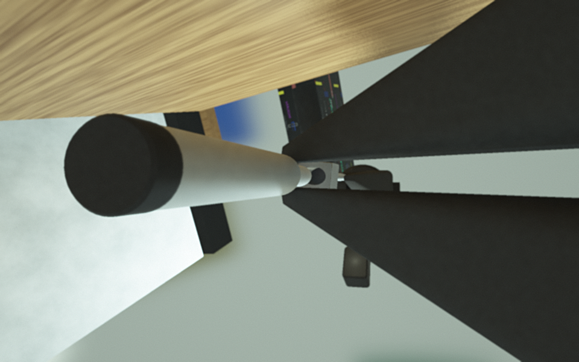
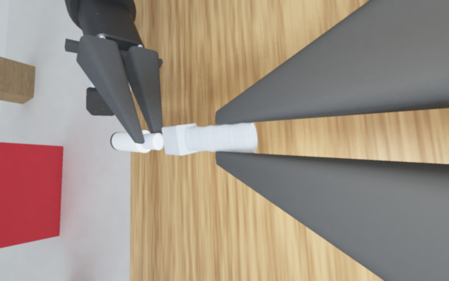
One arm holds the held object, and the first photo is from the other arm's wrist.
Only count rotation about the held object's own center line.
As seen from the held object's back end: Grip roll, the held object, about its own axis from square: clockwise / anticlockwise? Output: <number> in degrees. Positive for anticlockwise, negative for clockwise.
8

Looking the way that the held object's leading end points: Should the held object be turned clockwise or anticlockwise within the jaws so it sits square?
clockwise

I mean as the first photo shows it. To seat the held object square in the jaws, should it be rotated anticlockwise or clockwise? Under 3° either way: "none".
anticlockwise

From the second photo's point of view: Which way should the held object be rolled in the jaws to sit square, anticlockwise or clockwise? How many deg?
clockwise, 8°
